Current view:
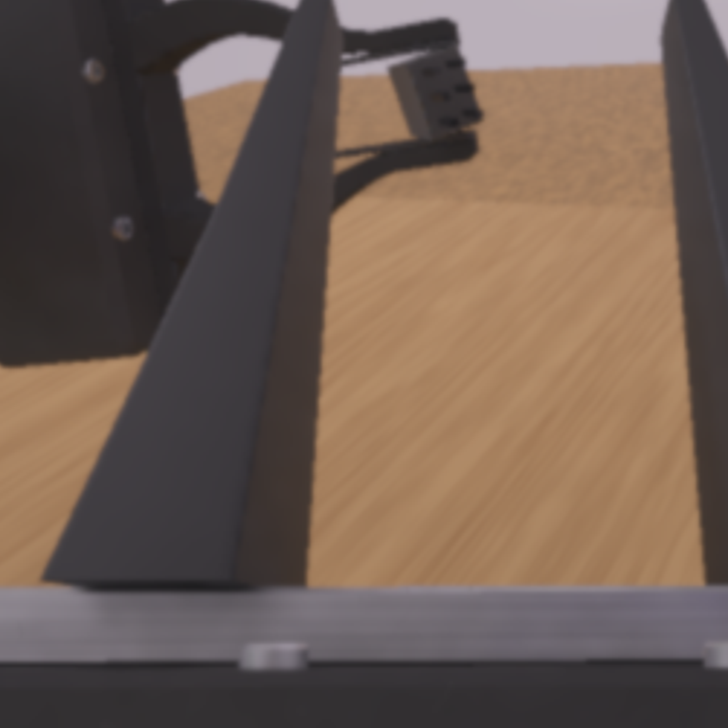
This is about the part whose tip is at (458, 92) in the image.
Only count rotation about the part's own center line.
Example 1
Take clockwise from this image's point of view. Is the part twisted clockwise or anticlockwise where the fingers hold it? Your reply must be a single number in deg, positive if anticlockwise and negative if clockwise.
9

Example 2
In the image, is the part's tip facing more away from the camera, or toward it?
Toward
